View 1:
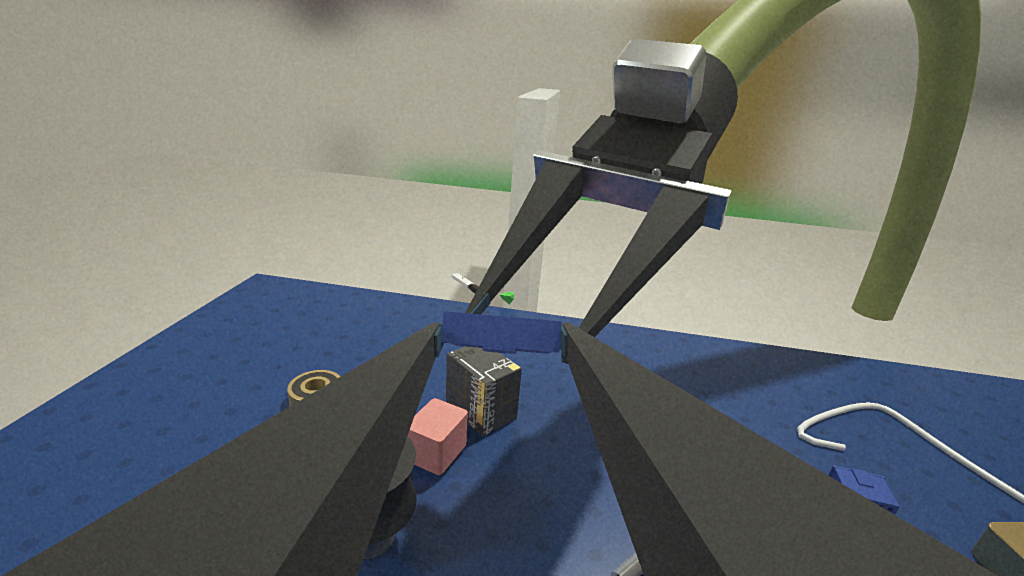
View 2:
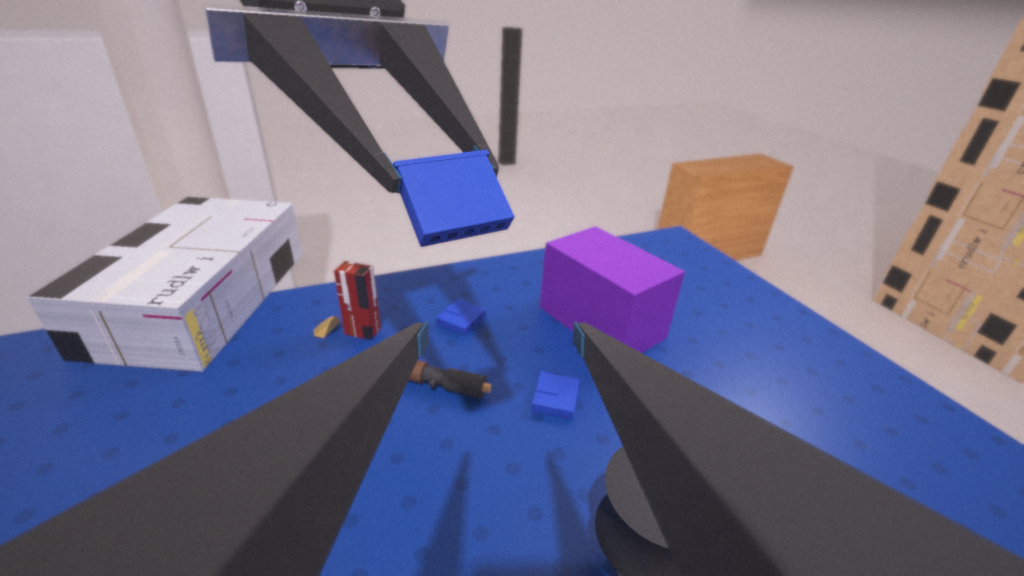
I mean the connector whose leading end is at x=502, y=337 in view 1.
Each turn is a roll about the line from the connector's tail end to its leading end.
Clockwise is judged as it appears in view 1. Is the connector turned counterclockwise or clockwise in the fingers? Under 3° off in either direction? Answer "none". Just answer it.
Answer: clockwise
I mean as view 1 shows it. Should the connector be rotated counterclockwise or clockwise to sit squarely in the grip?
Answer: counterclockwise
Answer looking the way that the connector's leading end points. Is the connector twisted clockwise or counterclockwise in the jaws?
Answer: clockwise
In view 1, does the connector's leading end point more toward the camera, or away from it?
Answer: away
